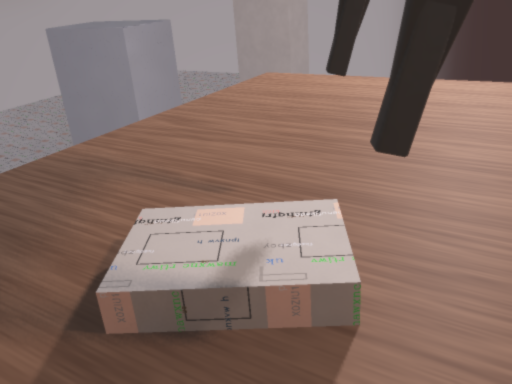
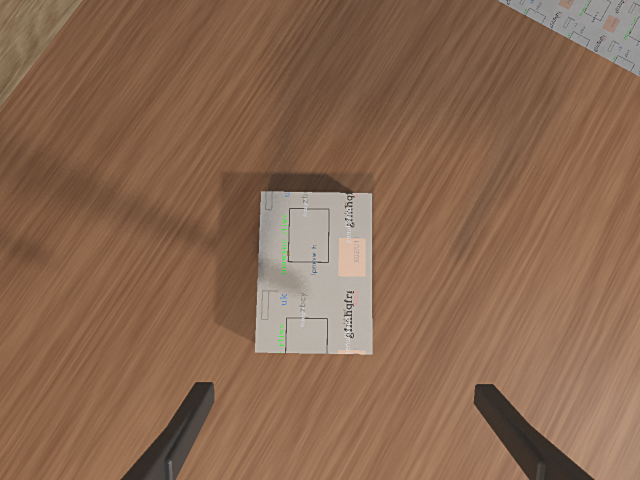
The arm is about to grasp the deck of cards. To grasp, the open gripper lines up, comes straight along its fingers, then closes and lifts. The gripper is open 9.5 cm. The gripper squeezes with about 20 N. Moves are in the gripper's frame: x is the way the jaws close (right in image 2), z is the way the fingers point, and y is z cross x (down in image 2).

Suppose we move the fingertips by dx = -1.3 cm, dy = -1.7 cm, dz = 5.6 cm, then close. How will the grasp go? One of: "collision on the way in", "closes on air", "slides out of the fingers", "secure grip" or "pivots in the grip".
secure grip

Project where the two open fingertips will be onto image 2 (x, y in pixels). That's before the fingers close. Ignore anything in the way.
[222, 297] and [402, 299]

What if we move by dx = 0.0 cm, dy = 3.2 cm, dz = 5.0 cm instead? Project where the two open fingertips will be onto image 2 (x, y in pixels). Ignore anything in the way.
[246, 392] and [425, 393]
